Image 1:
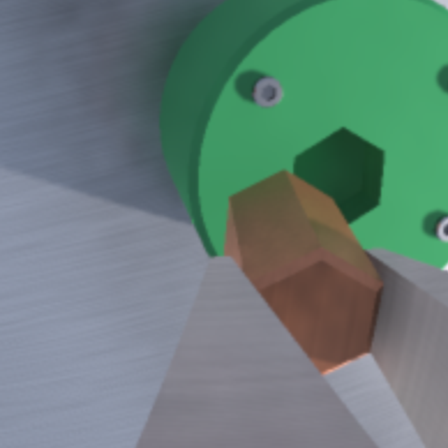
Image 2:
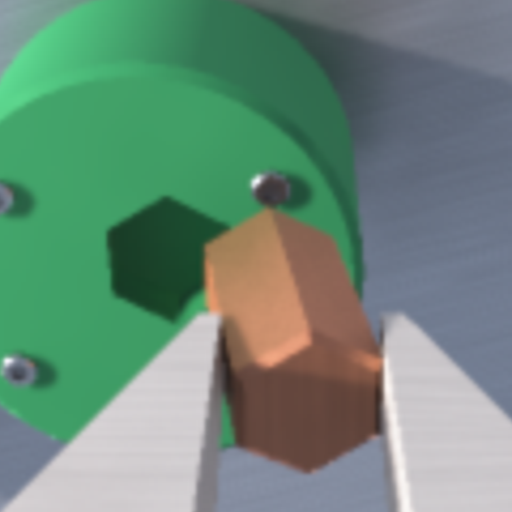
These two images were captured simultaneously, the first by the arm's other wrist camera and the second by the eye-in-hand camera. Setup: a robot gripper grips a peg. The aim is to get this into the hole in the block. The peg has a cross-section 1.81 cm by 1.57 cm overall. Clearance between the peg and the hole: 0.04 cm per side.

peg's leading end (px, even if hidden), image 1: [277, 223]
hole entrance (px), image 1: [338, 181]
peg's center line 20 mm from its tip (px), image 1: [296, 279]
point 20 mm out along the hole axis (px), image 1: [387, 223]
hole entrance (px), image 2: [170, 261]
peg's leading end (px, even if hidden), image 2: [268, 270]
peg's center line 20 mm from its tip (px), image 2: [293, 350]
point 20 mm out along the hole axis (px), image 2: [156, 336]
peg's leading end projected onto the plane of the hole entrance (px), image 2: [270, 238]
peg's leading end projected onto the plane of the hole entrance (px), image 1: [261, 203]

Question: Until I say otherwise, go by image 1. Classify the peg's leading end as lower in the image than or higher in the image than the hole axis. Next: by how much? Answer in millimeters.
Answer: 3 mm lower

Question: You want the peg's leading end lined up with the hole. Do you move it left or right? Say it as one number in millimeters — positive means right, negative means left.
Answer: 13

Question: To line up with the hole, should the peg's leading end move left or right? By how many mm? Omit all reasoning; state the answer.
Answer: 13 mm right

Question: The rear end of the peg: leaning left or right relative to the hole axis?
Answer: left

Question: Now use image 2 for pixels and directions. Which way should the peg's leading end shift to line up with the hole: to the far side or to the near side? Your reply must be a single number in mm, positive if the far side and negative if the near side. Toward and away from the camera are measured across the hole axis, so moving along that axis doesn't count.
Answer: 5
